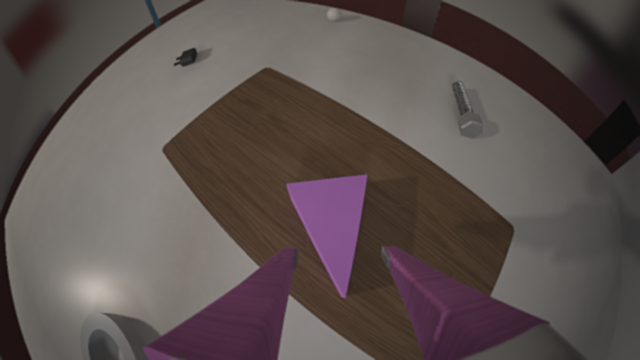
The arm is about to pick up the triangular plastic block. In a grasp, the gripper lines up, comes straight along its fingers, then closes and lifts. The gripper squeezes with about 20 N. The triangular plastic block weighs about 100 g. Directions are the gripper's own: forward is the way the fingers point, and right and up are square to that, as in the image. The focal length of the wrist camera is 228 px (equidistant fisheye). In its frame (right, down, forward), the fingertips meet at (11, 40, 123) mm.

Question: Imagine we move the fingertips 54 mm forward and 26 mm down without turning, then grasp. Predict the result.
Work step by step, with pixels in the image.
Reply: Open fingertips: (306, 252) and (363, 251)
Their height above the table: 19 mm
Way in: clear.
The fingers overlap it by 19 mm from their tips.
Width at the pads: 28 mm
Once gripped, the pads press on it about 20° from head-on.
Weight: about 100 g
Center of mass: (332, 221)
The pads can hold that.
Answer: It's held firmly, and lifts cleanly.

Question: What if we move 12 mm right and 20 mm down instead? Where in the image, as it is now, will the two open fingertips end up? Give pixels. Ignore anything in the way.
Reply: (320, 282) and (397, 279)

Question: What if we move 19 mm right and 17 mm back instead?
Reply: (334, 267) and (423, 262)
